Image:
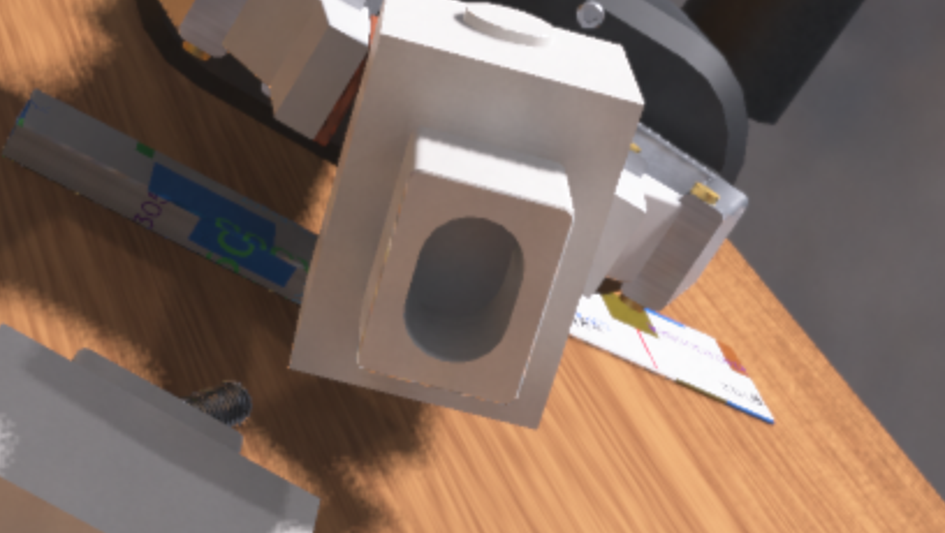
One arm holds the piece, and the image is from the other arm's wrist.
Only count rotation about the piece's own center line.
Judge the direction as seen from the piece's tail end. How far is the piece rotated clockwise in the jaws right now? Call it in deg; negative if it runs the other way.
16
